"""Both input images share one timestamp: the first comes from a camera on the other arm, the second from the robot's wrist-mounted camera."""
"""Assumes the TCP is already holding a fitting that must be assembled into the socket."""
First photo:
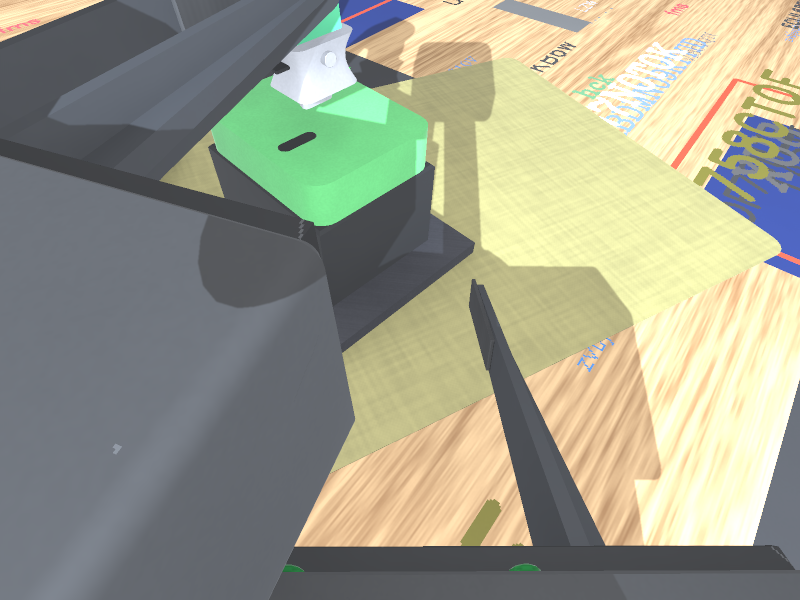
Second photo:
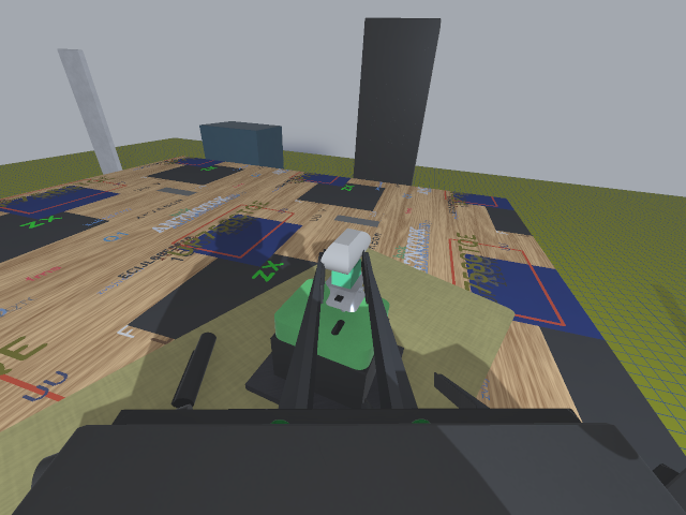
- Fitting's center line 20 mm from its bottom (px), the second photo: (346, 279)
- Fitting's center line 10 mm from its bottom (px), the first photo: (311, 69)
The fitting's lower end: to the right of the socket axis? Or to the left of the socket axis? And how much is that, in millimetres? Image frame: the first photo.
Right, 8 mm
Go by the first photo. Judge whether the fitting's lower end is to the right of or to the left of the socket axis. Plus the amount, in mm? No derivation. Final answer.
Right, 8 mm
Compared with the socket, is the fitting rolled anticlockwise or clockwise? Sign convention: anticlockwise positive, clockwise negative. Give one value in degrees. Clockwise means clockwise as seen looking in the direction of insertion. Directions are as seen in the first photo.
-1
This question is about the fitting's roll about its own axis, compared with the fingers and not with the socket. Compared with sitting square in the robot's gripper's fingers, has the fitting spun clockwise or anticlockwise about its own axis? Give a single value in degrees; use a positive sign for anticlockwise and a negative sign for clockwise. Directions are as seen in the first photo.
-24
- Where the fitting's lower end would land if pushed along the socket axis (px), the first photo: (320, 132)
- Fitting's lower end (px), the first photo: (316, 102)
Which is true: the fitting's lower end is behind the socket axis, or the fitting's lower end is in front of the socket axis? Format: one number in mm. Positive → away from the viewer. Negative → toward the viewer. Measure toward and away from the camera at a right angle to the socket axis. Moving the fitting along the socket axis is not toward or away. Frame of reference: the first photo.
4
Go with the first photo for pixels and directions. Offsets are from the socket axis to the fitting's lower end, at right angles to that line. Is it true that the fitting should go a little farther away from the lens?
No
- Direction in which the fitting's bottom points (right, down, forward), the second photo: [-0.02, 0.85, 0.52]
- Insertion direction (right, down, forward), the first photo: [-0.02, 0.64, 0.77]
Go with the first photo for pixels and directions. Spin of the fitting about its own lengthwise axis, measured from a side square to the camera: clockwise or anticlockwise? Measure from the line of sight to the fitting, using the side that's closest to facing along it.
Anticlockwise
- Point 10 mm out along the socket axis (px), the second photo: (338, 314)
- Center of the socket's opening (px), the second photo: (338, 327)
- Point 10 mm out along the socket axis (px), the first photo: (292, 112)
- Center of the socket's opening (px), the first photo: (297, 141)
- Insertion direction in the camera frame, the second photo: [-0.06, 0.86, 0.51]
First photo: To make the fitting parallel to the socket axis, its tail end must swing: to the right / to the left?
Right
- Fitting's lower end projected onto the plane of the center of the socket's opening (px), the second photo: (344, 319)
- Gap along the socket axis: 11 mm
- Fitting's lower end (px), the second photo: (345, 306)
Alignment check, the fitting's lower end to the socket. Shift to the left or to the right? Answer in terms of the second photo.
Left
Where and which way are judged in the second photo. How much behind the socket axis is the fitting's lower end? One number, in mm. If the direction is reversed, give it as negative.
8
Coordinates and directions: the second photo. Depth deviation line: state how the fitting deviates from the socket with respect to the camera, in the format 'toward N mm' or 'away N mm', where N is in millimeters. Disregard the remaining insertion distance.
away 8 mm
